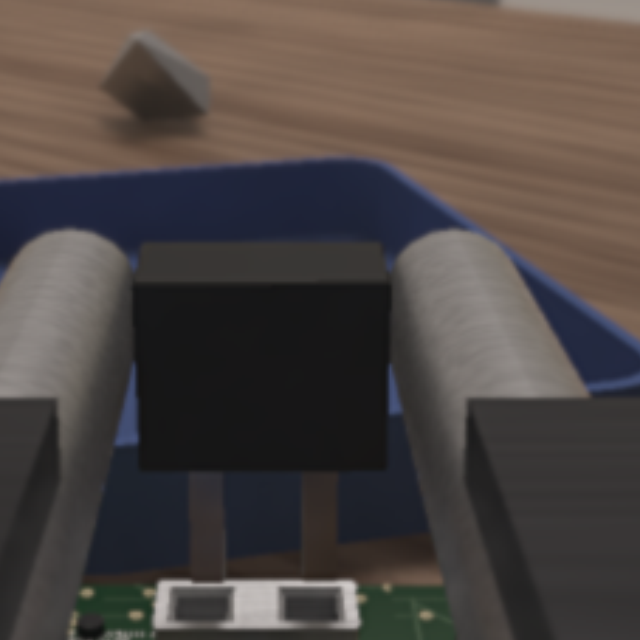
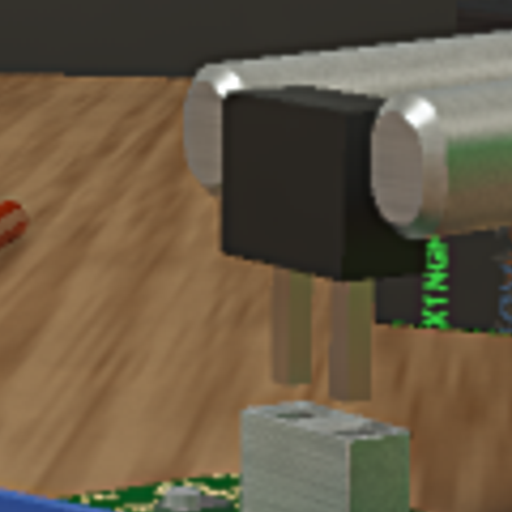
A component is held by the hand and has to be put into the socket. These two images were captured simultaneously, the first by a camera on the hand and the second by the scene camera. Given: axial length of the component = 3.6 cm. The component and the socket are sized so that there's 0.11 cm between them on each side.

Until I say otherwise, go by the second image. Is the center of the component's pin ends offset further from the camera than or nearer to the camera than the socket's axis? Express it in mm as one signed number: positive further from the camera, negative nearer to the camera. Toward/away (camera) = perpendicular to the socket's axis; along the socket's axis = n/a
0.5
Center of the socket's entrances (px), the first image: (256, 603)
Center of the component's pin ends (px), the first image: (263, 574)
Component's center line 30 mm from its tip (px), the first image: (262, 315)
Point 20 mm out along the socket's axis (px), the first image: (255, 437)
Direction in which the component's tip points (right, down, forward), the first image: [0.01, 0.93, 0.36]
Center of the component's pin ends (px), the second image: (319, 390)
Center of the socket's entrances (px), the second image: (325, 420)
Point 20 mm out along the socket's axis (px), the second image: (327, 256)
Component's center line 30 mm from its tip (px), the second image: (324, 145)
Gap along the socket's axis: 3.5 mm
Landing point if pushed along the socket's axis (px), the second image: (319, 419)
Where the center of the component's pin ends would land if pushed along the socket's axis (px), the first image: (263, 602)
